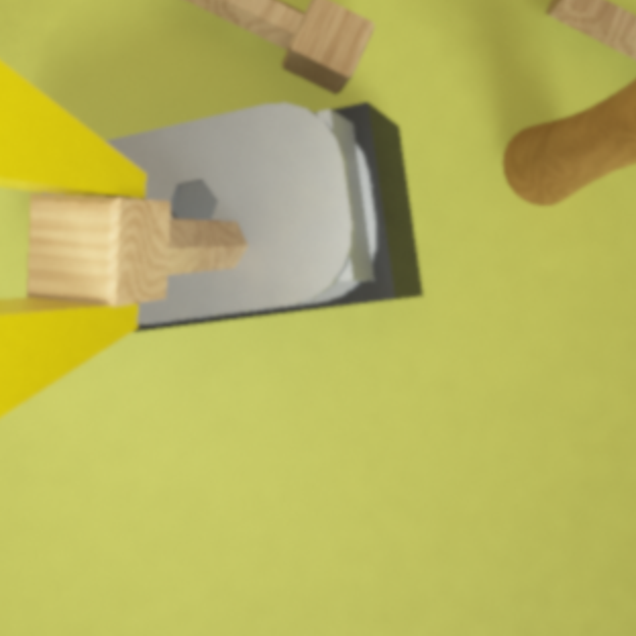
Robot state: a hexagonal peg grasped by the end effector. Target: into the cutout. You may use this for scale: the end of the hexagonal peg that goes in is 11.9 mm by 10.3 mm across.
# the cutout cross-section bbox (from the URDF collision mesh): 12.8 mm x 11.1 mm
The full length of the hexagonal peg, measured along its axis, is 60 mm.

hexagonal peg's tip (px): [223, 244]
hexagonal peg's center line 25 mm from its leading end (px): [171, 245]
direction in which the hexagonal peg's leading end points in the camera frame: [0.38, -0.02, 0.92]
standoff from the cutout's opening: 0.4 mm
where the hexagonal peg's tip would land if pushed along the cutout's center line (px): [224, 244]

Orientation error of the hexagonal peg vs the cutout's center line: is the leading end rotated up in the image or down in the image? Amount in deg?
up, 3°

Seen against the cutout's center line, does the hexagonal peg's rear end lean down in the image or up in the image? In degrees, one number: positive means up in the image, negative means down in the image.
-3

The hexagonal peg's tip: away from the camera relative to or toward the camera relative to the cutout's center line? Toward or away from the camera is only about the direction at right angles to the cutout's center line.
toward

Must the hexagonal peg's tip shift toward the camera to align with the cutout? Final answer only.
no

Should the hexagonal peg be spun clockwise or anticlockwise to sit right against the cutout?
anticlockwise

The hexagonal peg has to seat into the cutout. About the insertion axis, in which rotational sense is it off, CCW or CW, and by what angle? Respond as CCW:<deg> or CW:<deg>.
CW:12
